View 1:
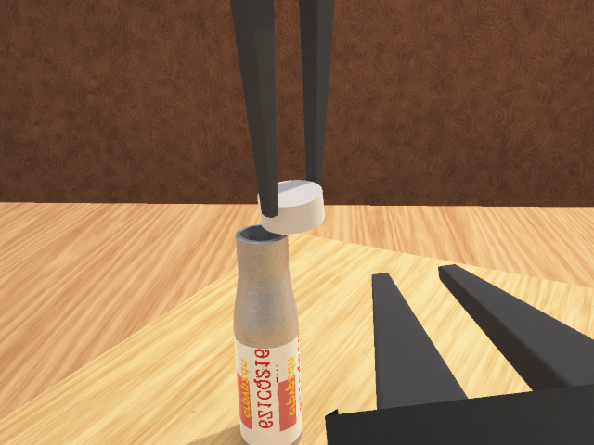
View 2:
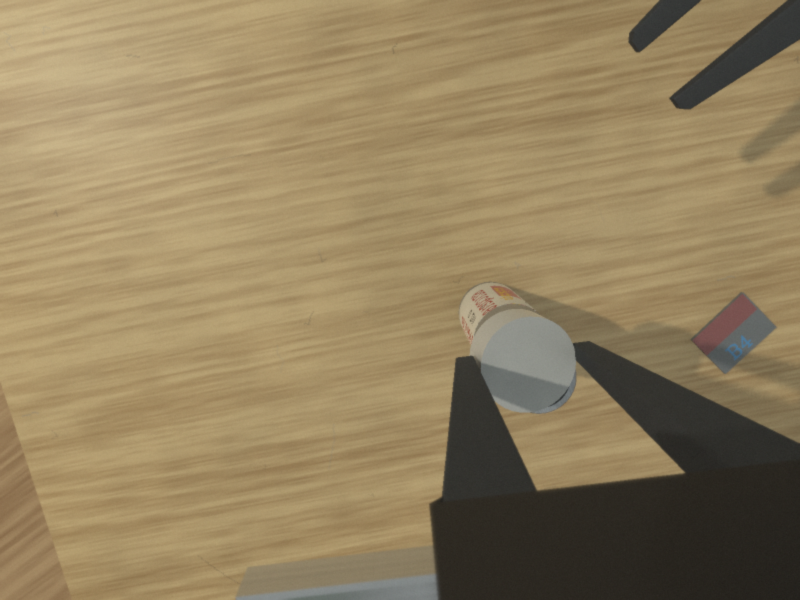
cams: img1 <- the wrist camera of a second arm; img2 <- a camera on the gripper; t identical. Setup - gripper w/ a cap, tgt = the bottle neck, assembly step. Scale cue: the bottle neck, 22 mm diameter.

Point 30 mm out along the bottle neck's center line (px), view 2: [567, 415]

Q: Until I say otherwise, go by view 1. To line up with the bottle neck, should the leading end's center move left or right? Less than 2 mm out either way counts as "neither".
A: Left

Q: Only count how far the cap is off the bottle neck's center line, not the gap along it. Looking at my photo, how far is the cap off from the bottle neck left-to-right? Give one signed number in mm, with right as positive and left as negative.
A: +13.2 mm

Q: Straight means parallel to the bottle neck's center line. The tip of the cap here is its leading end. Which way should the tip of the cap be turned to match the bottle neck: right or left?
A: Left
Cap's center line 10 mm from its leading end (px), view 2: [526, 363]
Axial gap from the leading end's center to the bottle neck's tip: 5.3 mm
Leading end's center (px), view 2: [514, 353]
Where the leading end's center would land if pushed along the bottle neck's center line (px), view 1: [293, 231]
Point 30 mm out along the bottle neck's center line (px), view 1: [258, 163]
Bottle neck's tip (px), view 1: [261, 232]
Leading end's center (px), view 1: [292, 219]

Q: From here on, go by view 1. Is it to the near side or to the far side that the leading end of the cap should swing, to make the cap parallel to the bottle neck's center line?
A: Near side

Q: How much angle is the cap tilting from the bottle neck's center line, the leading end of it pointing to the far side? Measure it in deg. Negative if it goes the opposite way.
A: +6
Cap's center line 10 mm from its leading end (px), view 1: [290, 197]
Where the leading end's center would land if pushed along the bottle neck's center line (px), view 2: [510, 349]
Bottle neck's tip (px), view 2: [540, 379]

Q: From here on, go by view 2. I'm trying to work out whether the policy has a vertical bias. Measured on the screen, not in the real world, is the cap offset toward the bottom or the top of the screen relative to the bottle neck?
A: Top

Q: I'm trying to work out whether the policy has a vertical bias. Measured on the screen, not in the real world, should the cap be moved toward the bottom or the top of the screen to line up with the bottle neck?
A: Bottom
